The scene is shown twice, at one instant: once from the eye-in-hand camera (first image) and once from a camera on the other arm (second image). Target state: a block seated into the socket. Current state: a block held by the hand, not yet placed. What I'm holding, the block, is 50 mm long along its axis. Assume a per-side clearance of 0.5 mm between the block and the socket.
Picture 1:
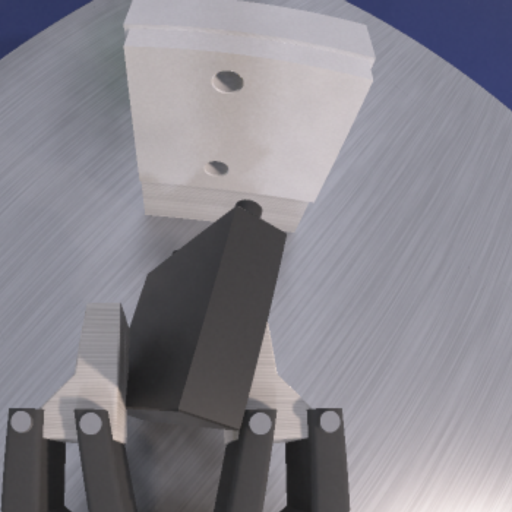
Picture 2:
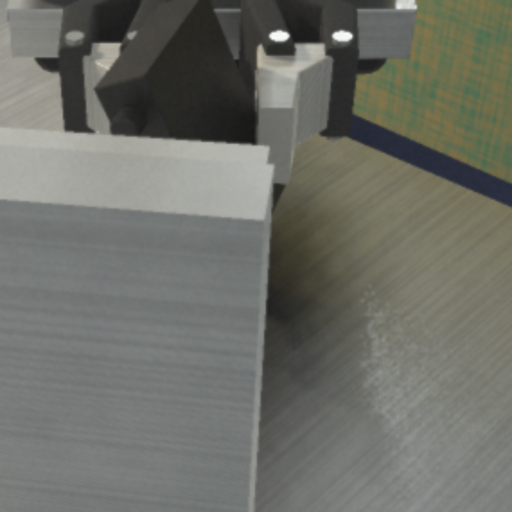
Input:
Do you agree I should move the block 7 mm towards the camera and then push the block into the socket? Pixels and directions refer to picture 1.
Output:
No. Swing the block's back end 9.6° right, pivoting on its leading end. Roll it 24.2° counterclockwise, as seen from its back end. Then make that move, and push it straight in.

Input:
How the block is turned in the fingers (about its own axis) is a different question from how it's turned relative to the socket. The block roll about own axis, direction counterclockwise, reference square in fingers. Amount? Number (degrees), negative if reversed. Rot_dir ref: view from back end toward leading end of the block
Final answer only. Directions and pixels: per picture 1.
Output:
-24.1
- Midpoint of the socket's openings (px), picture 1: [221, 130]
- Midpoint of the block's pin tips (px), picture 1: [211, 232]
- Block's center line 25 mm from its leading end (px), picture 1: [186, 318]
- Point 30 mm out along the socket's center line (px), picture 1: [213, 216]
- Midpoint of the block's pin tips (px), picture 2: [158, 207]
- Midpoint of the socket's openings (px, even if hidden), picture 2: [132, 263]
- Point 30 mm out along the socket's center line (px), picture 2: [158, 179]
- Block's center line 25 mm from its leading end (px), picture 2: [193, 149]
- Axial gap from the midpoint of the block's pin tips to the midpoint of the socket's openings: 31 mm
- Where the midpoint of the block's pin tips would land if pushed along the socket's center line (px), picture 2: [132, 293]
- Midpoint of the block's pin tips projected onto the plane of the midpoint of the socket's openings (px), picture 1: [220, 146]
